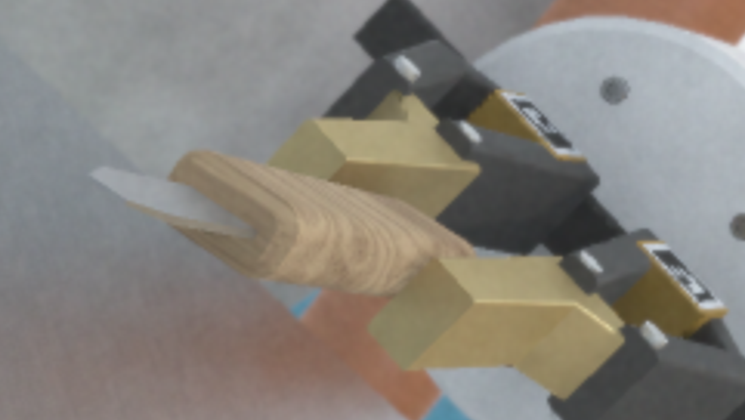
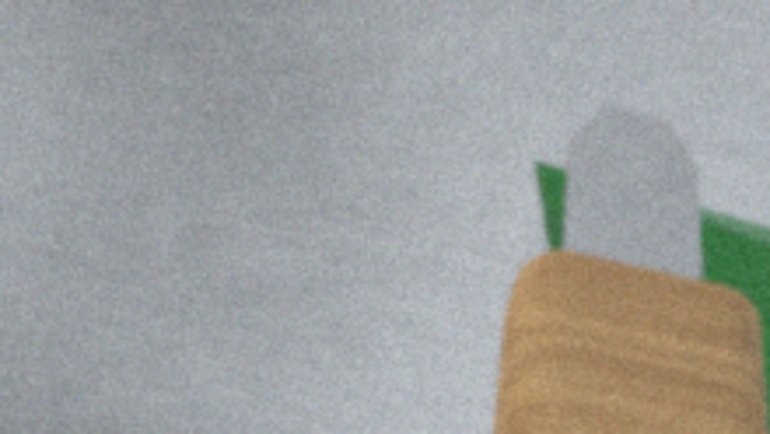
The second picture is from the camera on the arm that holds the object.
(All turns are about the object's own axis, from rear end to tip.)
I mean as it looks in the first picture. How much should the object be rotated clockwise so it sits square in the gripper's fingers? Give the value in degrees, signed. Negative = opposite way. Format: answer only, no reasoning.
15

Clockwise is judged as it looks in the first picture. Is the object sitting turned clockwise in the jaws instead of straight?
no

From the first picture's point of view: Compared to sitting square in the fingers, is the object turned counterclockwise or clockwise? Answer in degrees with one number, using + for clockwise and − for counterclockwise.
-15
